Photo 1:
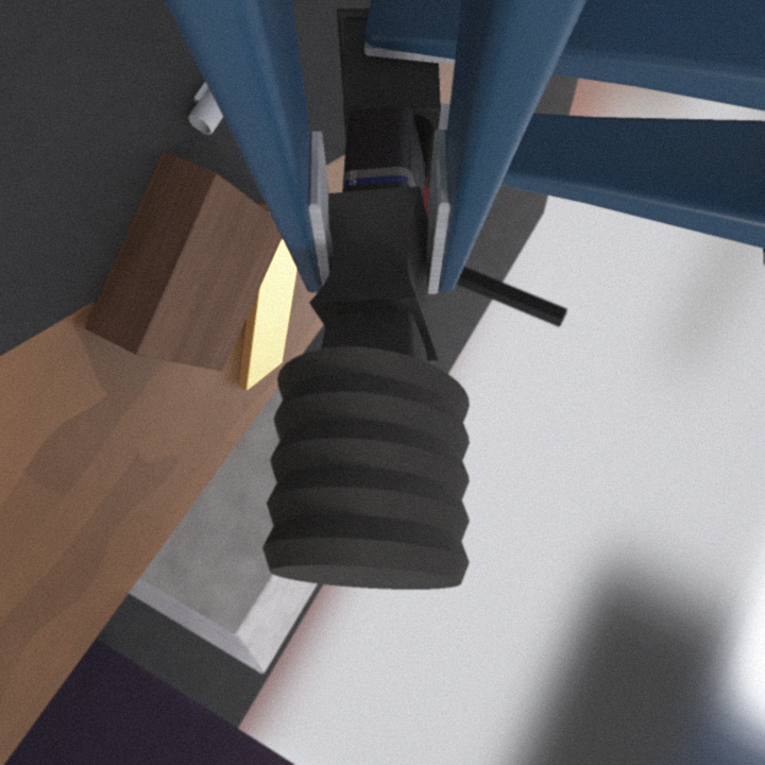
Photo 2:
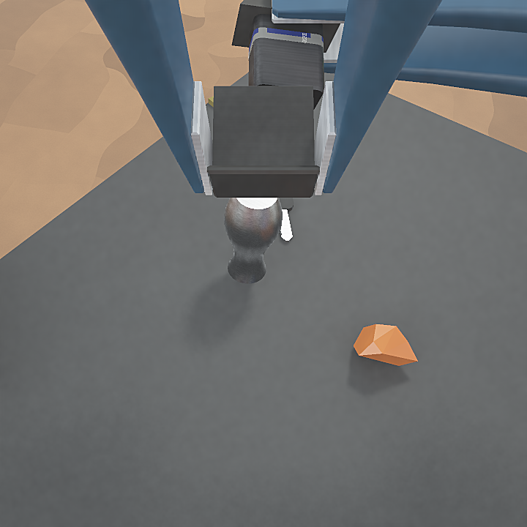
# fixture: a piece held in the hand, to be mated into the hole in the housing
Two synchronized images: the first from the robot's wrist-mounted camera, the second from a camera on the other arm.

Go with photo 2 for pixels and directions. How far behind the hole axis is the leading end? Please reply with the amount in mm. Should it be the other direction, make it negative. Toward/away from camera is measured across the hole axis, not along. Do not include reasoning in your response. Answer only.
1.1
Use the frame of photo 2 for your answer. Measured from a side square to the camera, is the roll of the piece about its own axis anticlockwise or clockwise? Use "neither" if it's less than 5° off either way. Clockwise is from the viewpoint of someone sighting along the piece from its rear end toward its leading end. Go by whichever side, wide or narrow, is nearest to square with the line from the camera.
anticlockwise
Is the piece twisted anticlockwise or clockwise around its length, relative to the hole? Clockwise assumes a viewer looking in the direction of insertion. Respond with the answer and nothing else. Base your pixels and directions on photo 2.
anticlockwise
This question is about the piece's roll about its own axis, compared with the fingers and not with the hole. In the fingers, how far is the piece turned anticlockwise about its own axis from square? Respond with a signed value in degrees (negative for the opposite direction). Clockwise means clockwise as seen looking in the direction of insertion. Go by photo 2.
11
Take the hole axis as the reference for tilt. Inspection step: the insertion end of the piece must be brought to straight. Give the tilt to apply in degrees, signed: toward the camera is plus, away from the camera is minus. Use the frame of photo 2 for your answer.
-3°
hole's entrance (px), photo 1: (391, 152)
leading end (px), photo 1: (387, 139)
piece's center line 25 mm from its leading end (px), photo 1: (383, 239)
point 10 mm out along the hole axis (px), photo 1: (392, 189)
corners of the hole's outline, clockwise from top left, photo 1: (351, 116), (432, 115), (426, 183), (355, 183)
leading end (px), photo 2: (285, 98)
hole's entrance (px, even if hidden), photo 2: (263, 102)
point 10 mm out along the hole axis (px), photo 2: (263, 72)
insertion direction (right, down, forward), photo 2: [0.00, 0.99, -0.17]
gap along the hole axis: 1.6 mm
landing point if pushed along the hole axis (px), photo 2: (285, 103)
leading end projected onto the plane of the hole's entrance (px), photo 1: (387, 133)
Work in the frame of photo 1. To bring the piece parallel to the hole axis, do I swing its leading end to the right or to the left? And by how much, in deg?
left, 3°
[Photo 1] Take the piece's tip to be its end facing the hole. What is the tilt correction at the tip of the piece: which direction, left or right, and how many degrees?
Left, 3°
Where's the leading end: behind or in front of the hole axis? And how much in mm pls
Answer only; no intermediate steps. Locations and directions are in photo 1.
in front, 6.9 mm
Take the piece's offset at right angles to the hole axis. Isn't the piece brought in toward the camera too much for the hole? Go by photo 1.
Yes
